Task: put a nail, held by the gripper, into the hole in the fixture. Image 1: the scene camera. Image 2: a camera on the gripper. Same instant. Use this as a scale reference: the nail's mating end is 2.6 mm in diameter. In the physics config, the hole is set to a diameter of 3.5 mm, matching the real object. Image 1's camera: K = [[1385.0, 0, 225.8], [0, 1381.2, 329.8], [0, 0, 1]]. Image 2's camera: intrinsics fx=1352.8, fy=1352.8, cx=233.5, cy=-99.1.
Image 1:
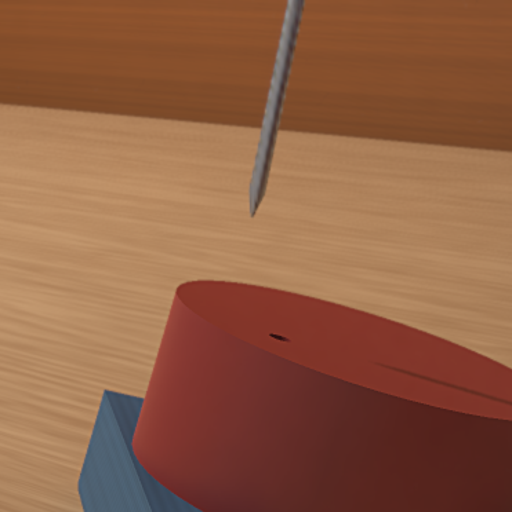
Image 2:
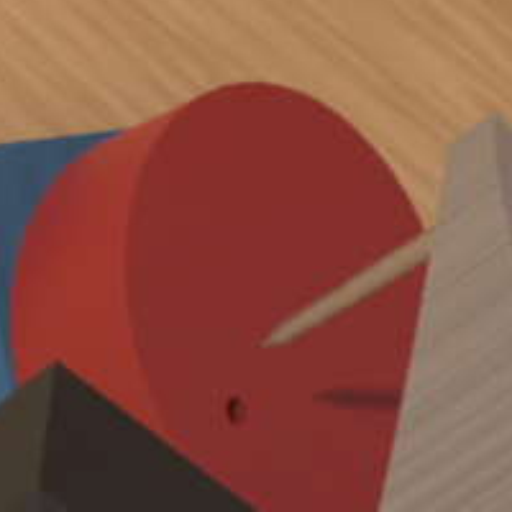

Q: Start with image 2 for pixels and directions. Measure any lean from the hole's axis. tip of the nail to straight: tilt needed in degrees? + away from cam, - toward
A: -3°
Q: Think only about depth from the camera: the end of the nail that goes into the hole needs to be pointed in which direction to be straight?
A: Toward the camera
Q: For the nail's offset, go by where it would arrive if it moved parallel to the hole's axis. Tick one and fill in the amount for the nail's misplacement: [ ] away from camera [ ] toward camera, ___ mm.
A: Toward camera, 8 mm
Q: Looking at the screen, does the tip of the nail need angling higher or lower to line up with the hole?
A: Higher
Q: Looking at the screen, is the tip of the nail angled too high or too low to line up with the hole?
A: Too low
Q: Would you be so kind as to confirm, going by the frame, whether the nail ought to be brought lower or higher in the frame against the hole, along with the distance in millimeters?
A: Lower, 7 mm
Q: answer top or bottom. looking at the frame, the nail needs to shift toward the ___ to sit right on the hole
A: bottom
